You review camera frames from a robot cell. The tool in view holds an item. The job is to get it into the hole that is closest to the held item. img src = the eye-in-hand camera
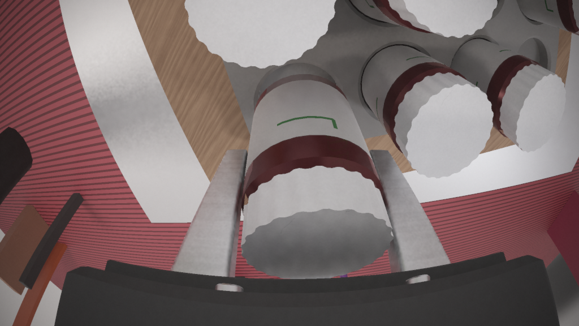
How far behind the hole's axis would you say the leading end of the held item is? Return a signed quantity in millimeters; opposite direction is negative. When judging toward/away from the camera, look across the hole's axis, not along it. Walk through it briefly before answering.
Leading end at [302, 116], hole at [299, 104]
Gap along the axis ≈ 20.9 mm
Pushed straight in, it lands at [300, 98]
Its miss has a component of 6.1 px toward the viewer
Scale that way ≈ 1.81 px/mm
Offset = 6.1 / 1.81 = 3.4 mm
Answer: -3.4
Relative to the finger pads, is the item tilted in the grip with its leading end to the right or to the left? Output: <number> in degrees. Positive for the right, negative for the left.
-2
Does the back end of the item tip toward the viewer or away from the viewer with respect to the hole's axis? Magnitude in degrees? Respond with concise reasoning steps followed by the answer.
If it were straight, the item would be seen about 26° from end-on
It's seen about 33° from end-on
Its back end leans 33 - 26 = 7° away from the viewer, so its leading end points toward the viewer
Answer: 7° away
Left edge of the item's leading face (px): [259, 121]
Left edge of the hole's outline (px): [258, 109]
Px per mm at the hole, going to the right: 2.0
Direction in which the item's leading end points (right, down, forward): [-0.03, -0.68, 0.73]
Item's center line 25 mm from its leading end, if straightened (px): [305, 147]
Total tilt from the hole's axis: 7°
